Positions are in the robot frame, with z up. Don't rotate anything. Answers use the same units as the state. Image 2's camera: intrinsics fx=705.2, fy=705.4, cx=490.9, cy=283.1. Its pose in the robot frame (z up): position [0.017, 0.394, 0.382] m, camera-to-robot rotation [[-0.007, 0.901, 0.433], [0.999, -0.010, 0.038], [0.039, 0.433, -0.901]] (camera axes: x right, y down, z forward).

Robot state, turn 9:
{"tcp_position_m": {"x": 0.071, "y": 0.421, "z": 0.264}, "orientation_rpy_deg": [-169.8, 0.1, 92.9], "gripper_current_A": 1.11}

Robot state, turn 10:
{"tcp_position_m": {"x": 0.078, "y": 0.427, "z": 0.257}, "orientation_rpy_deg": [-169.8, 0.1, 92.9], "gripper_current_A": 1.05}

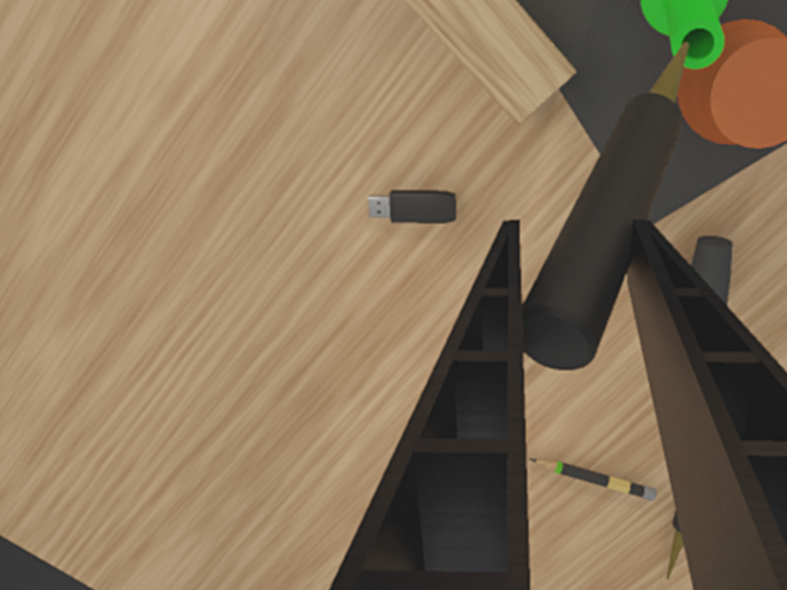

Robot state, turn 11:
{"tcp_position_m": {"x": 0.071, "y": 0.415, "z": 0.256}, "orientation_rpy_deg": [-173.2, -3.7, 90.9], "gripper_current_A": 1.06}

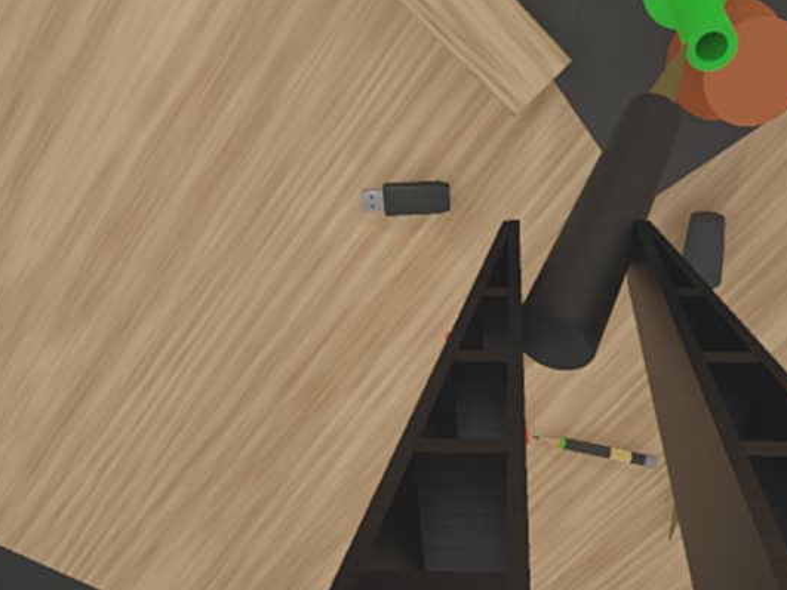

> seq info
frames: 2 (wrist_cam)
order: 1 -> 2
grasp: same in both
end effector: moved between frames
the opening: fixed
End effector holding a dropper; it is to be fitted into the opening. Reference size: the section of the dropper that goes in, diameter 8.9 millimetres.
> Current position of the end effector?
{"x": 0.071, "y": 0.415, "z": 0.256}
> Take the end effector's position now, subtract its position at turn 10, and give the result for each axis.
{"x": -0.007, "y": -0.012, "z": -0.001}
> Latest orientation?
[-173.2, -3.7, 90.9]
